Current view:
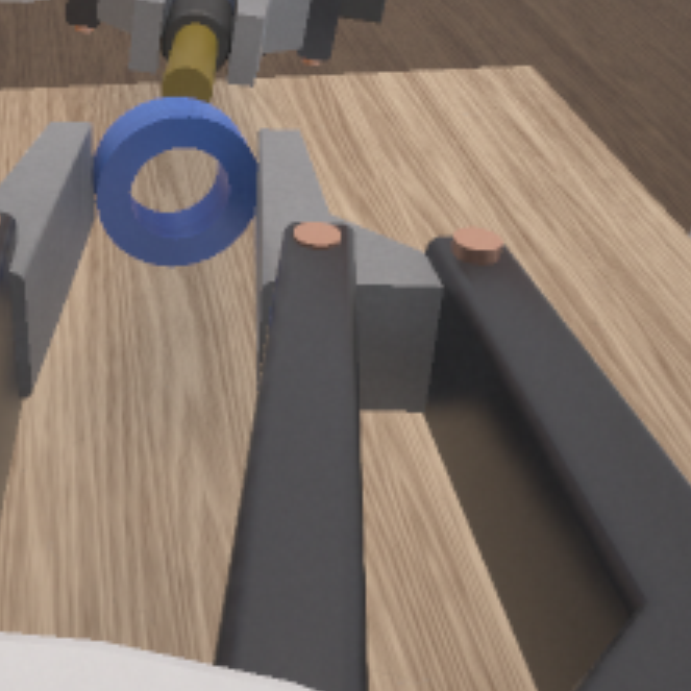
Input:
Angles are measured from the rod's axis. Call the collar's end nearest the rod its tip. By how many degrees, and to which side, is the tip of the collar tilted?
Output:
14° to the left

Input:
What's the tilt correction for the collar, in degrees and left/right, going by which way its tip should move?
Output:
14° right
